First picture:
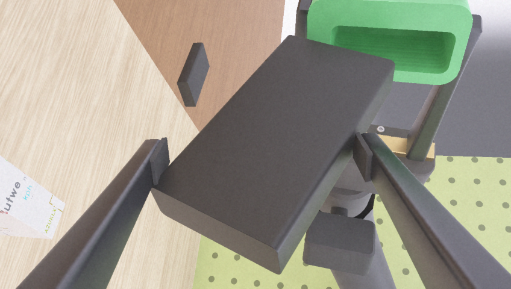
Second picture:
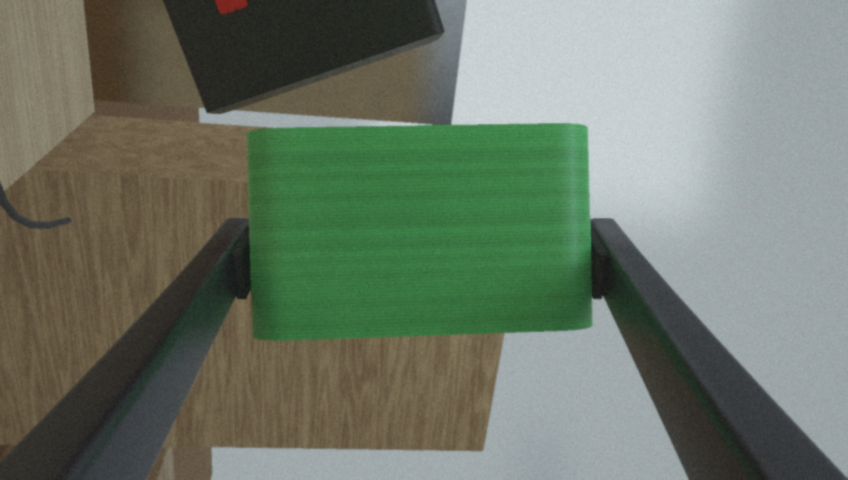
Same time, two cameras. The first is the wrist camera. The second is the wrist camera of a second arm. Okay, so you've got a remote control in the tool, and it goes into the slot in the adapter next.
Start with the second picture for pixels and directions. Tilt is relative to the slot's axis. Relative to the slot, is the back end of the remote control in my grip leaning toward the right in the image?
No

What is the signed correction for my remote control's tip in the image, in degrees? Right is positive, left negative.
-18°

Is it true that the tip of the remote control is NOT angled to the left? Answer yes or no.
yes

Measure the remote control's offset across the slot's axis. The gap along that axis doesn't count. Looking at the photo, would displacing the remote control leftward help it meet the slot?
No

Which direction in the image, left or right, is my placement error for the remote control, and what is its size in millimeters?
Left, 19.8 mm

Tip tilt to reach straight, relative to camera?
9° toward the camera.

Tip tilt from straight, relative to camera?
9° away from the camera.

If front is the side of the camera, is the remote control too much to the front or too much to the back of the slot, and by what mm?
Too much to the front, 1.5 mm.

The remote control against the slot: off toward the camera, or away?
toward the camera
